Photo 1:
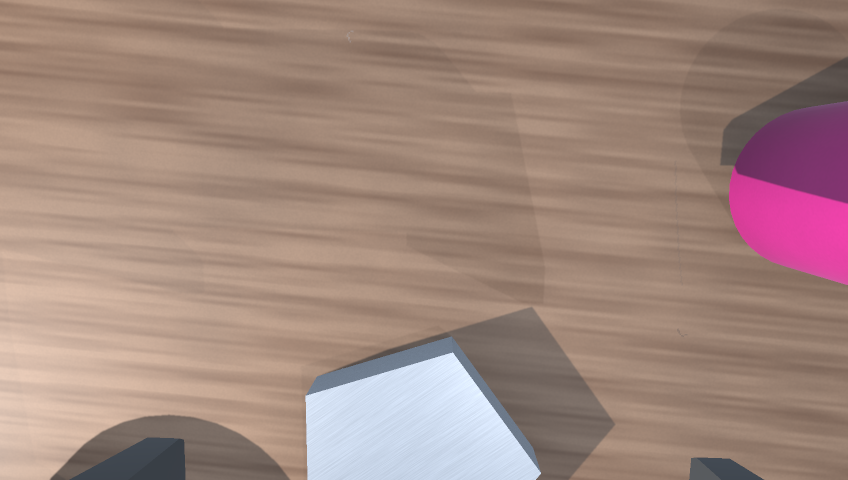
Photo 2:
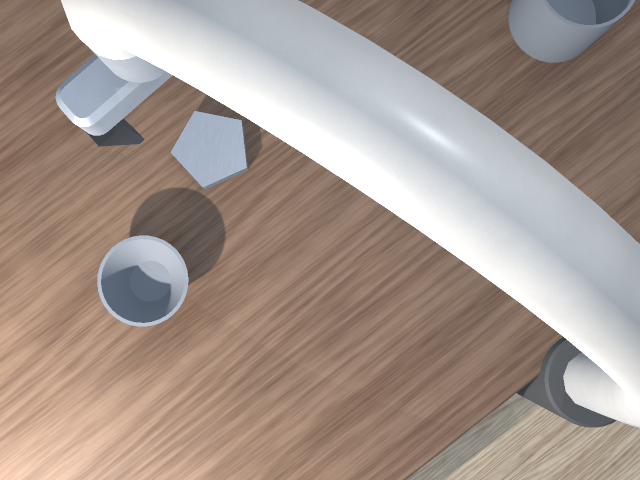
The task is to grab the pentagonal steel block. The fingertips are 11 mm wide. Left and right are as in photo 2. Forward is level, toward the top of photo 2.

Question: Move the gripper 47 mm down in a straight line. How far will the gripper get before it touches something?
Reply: All the way
